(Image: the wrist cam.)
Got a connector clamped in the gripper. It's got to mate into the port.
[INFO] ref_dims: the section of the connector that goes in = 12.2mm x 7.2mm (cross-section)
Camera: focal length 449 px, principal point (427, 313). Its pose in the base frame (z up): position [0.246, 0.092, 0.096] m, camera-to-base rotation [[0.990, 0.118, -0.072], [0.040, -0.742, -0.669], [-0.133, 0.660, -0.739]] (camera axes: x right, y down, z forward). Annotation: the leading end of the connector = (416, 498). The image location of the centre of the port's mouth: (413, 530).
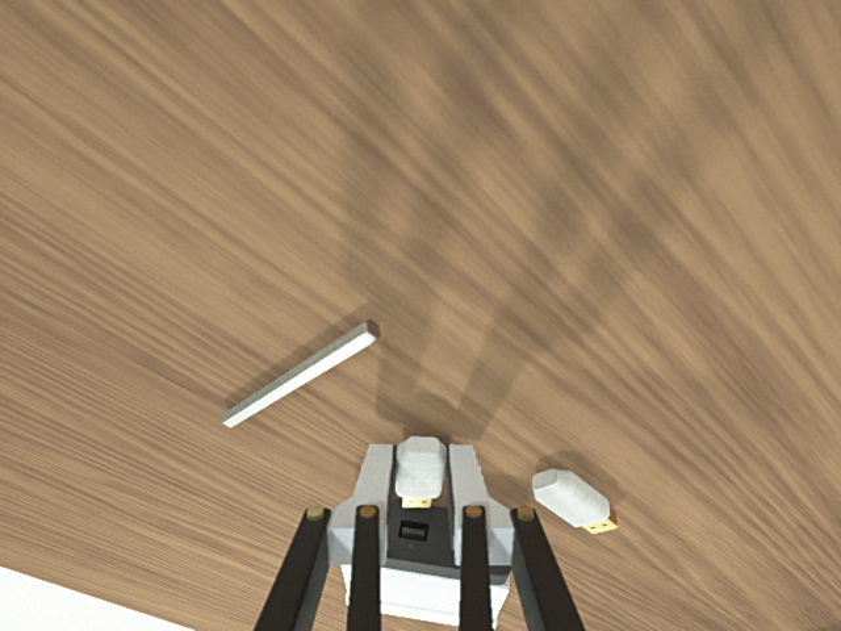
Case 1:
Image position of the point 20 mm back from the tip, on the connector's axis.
(419, 474)

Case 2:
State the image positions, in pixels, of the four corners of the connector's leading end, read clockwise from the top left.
(402, 489), (431, 490), (431, 507), (401, 506)

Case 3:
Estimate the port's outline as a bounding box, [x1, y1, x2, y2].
[397, 519, 429, 542]

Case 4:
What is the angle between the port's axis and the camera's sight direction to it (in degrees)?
22

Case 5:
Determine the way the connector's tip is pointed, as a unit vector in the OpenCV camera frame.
[-0.07, 0.74, 0.67]

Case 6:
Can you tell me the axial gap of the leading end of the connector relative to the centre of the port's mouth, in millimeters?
21.1

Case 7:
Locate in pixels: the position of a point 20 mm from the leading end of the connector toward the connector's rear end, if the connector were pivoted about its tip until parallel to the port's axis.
(417, 474)

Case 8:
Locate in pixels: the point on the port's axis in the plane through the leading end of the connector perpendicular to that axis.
(414, 509)

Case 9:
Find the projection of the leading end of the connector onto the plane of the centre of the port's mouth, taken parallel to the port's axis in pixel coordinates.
(415, 520)

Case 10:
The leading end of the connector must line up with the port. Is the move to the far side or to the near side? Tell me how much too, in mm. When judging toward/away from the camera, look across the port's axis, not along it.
4.4 mm to the near side

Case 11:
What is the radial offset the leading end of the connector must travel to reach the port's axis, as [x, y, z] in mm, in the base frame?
[-0.2, 0.0, 4.5]

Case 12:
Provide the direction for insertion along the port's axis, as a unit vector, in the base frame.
[0.00, -1.00, 0.00]

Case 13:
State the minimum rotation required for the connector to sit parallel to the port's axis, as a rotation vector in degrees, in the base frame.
[0, 0, 2]

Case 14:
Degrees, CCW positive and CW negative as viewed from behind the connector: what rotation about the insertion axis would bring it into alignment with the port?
-8°
